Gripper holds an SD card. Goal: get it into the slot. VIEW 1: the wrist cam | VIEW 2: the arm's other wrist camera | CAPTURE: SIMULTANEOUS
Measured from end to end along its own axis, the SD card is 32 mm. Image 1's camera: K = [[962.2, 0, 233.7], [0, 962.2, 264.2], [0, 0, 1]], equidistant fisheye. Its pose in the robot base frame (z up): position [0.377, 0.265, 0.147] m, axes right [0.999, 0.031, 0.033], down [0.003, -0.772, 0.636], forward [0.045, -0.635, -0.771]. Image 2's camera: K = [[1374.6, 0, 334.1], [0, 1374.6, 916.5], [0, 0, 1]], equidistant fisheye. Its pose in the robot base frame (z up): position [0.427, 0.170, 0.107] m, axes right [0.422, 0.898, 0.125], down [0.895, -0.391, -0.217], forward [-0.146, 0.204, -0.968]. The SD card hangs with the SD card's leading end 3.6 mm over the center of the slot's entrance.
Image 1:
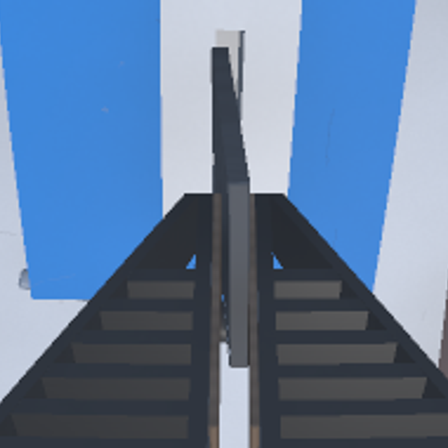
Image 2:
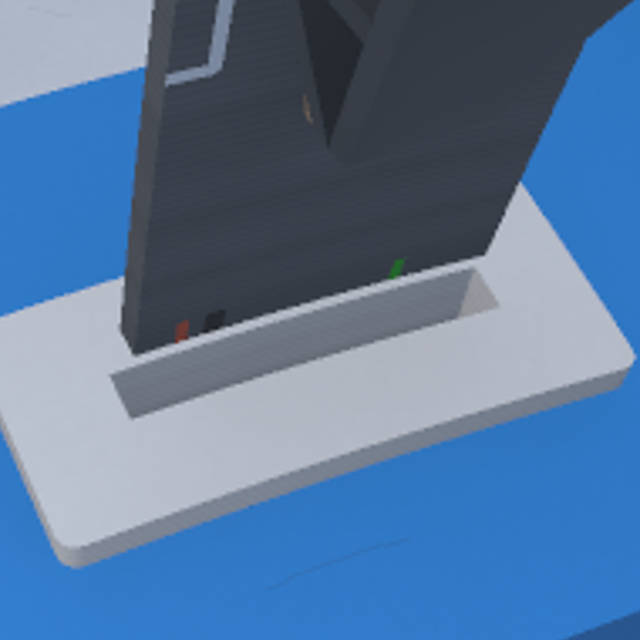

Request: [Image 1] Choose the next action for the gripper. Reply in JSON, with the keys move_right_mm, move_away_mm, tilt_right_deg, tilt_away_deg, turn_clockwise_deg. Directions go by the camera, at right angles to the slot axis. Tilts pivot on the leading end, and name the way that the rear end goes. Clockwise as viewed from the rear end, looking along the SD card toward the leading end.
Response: {"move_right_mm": 1.0, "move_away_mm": 0.0, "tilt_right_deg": -2, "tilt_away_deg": 3, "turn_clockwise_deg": 2}
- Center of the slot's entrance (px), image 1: [227, 116]
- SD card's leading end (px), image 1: [220, 131]
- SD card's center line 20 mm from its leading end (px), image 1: [231, 217]
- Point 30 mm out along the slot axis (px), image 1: [235, 259]
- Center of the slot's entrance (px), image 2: [311, 335]
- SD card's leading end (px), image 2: [310, 289]
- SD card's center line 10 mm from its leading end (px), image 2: [341, 182]
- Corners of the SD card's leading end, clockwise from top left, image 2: [119, 332], [469, 233], [484, 257], [133, 358]
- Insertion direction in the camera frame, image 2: [-0.13, 0.22, 0.97]
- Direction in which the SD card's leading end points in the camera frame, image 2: [-0.18, 0.20, 0.96]
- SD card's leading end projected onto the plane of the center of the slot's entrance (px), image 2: [303, 324]
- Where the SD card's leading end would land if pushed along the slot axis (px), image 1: [219, 117]
